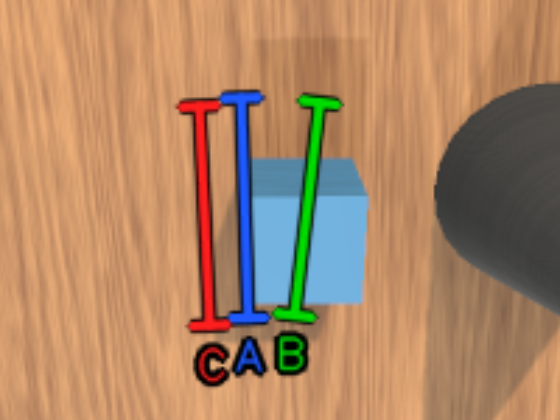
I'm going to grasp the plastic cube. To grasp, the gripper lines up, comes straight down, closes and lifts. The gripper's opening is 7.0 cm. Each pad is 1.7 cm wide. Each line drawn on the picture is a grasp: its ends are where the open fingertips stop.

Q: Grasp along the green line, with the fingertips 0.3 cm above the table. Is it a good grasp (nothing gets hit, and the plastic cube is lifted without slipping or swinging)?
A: Yes.
